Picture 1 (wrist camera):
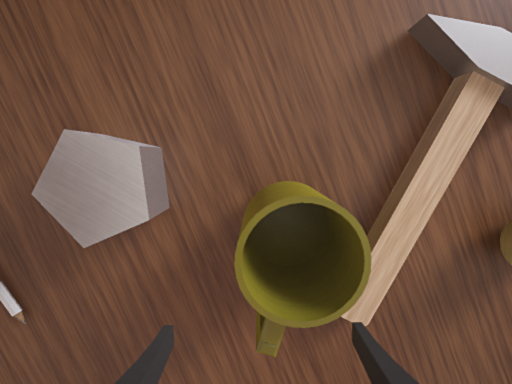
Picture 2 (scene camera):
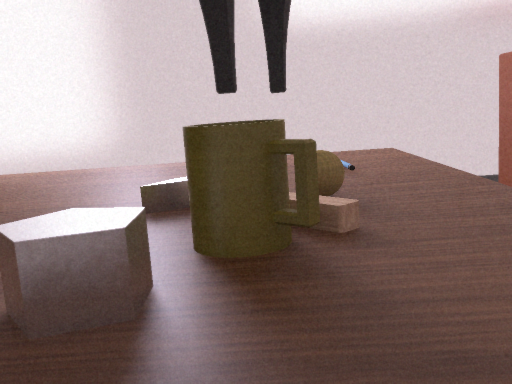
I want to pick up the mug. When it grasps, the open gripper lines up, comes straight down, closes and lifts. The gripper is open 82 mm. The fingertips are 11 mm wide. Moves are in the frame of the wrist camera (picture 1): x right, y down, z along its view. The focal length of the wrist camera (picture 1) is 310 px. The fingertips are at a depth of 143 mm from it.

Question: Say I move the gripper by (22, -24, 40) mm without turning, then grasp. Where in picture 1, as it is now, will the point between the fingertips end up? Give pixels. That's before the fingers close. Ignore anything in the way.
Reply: (298, 262)

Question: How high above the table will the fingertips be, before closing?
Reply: 61 mm

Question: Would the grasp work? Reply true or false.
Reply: true
